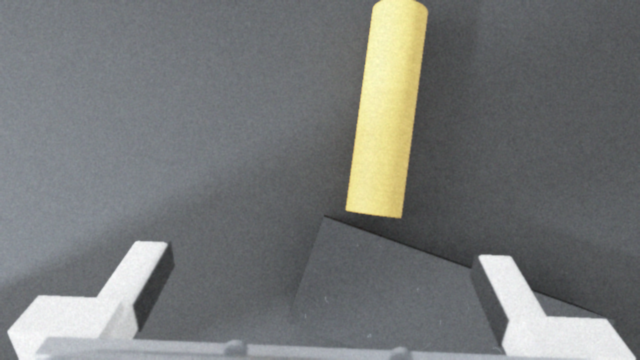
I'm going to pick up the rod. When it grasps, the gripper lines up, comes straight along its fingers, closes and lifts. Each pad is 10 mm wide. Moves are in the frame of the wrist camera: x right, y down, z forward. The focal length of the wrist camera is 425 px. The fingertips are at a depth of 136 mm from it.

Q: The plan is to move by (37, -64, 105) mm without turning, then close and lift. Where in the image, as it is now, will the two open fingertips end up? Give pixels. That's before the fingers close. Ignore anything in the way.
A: (301, 109) and (470, 115)

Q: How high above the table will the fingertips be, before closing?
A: 14 mm

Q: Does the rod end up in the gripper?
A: Yes.
